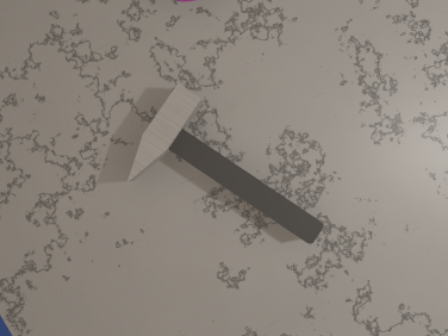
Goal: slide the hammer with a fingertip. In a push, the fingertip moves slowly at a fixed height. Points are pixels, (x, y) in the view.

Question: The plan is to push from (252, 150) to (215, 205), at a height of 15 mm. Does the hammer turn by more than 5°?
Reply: Yes

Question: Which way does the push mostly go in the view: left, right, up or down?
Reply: down
